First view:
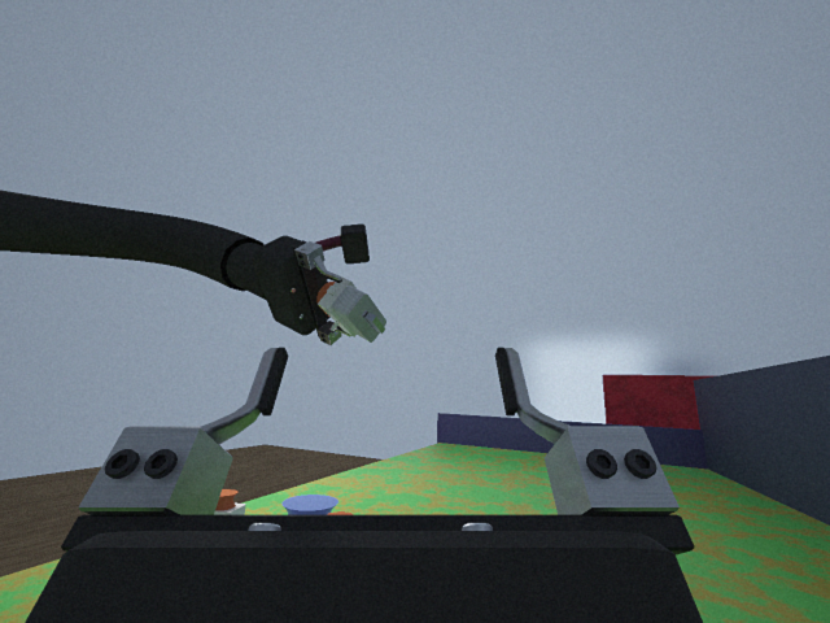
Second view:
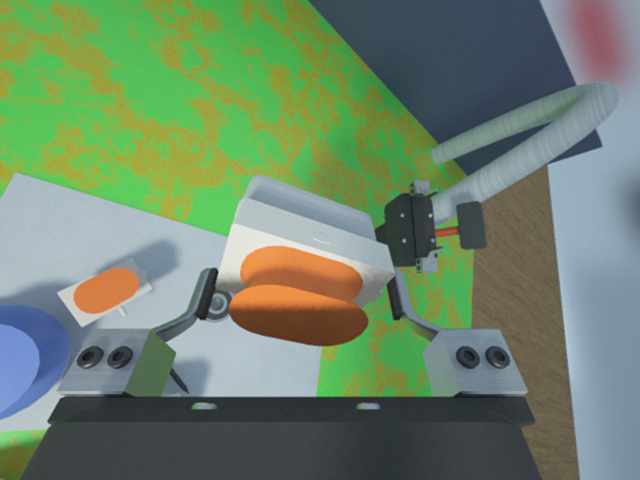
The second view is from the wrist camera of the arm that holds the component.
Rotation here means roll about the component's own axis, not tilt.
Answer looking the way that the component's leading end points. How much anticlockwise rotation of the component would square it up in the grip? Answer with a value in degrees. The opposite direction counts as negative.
23
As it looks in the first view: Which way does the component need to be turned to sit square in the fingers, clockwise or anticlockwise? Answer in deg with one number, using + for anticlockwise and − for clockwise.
-23
